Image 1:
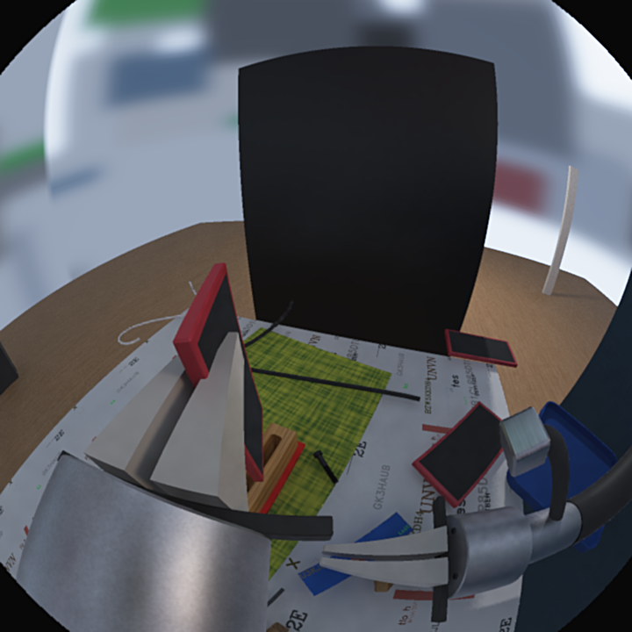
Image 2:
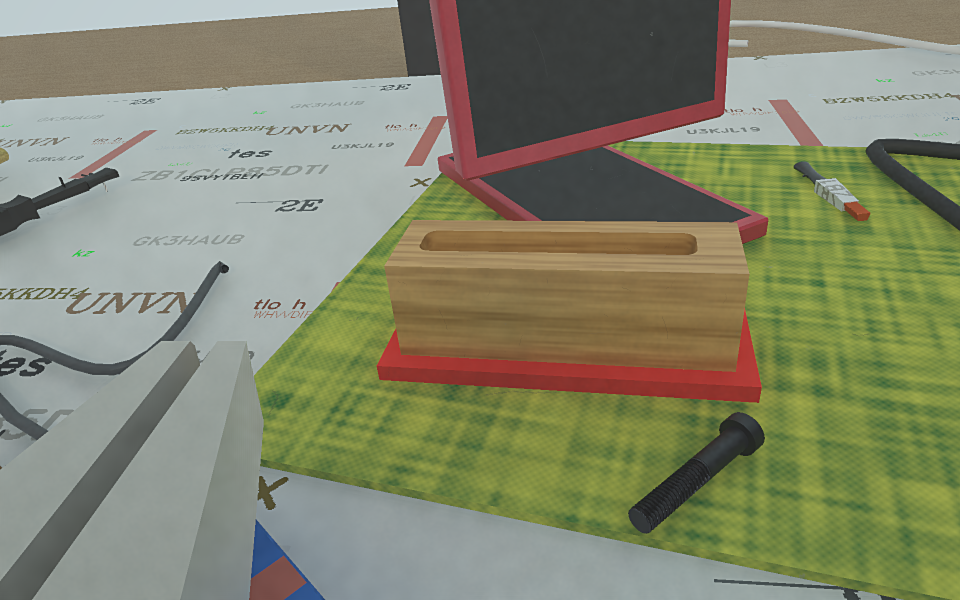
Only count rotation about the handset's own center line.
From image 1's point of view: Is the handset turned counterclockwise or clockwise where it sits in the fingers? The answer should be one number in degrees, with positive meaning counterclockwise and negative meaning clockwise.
7.6
